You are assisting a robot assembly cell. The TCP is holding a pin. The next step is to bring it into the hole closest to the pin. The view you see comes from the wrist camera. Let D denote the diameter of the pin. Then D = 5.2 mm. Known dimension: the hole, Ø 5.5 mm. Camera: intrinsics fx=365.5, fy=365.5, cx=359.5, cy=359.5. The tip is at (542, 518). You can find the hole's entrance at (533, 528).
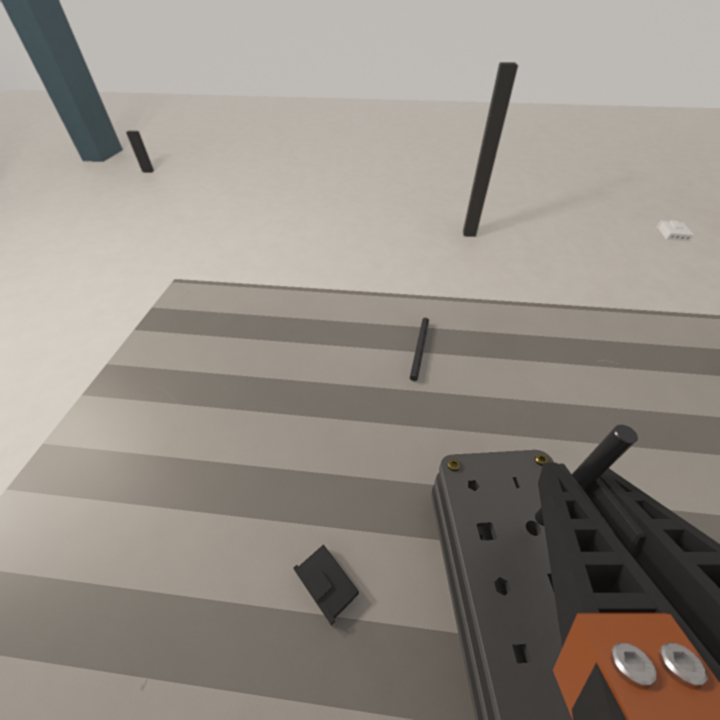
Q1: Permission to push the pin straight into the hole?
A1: Yes. It's lined up and straight, so push it straight in.
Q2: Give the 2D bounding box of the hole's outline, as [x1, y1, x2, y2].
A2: [525, 520, 541, 535]
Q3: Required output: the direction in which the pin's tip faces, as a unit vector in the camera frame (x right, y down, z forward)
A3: [0.00, 0.69, 0.73]
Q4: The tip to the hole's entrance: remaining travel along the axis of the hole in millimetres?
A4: 9.2 mm
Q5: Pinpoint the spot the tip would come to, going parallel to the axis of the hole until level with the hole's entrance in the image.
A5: (533, 528)
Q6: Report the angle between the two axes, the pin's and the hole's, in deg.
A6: 0 deg
